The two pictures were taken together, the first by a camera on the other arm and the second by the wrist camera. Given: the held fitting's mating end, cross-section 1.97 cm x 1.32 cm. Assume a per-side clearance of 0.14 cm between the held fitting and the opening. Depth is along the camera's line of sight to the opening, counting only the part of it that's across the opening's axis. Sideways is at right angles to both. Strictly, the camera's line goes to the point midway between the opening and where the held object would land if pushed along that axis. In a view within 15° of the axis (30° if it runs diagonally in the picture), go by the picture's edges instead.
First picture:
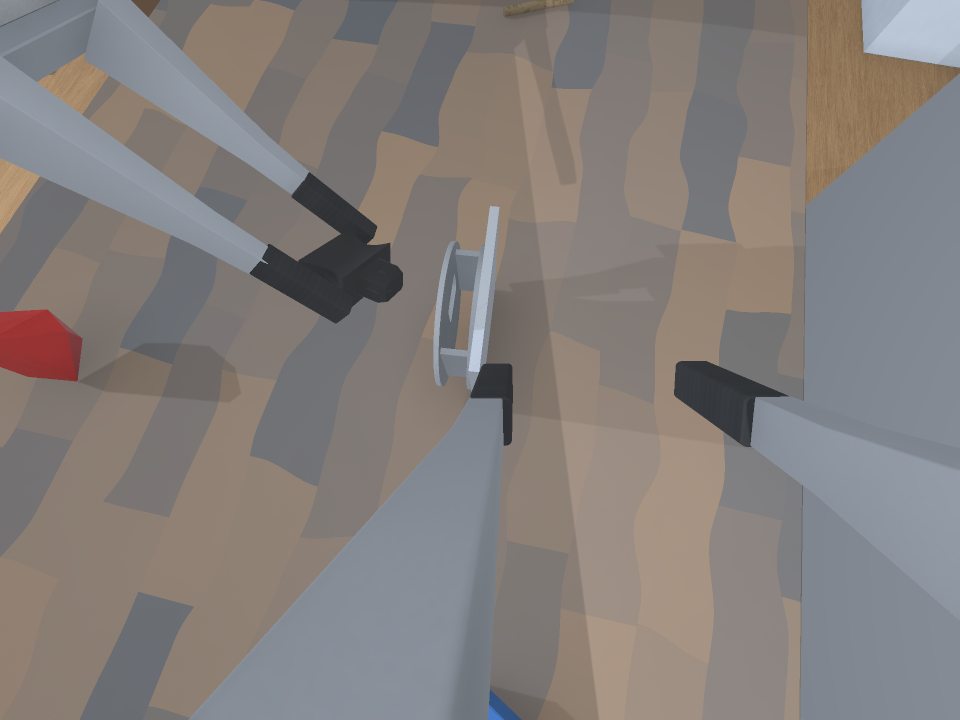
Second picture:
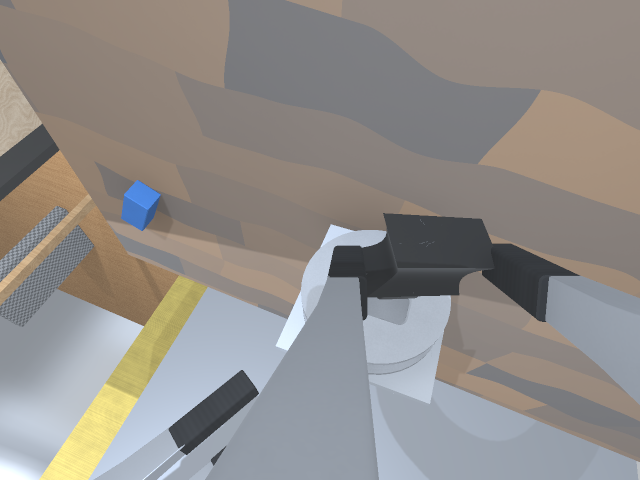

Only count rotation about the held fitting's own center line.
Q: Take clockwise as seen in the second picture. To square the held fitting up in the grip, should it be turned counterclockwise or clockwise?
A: clockwise

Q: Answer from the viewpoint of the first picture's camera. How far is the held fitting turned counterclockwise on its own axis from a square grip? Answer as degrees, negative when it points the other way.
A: -10.4

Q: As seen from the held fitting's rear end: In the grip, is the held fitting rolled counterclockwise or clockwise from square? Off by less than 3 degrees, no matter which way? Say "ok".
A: counterclockwise

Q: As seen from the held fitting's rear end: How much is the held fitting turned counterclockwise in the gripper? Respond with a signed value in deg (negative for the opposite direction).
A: 10.4
